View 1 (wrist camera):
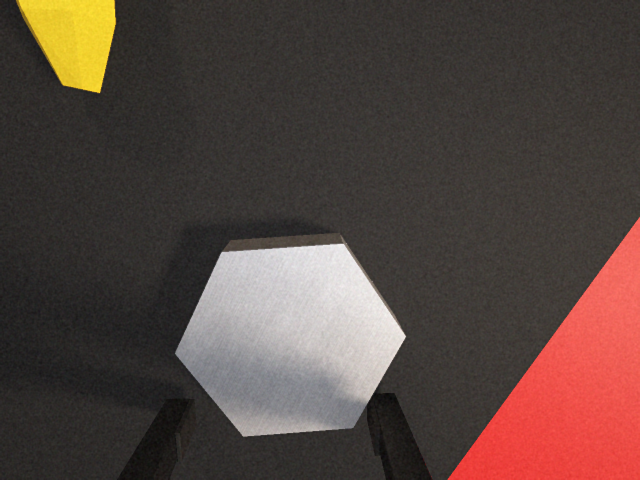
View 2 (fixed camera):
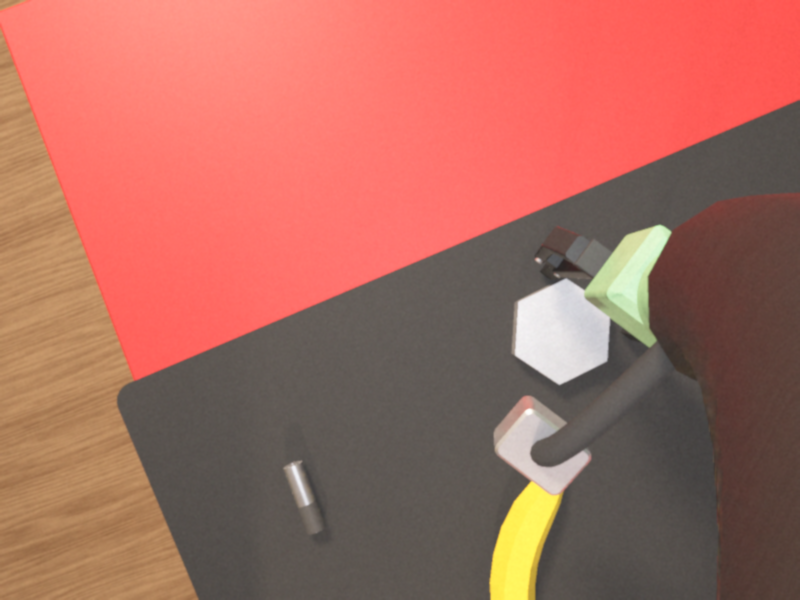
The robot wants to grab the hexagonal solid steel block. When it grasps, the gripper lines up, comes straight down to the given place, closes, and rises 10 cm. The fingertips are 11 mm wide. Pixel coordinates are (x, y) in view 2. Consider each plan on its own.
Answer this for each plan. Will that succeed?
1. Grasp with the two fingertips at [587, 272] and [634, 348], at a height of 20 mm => No.
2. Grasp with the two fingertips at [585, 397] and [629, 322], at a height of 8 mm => No.
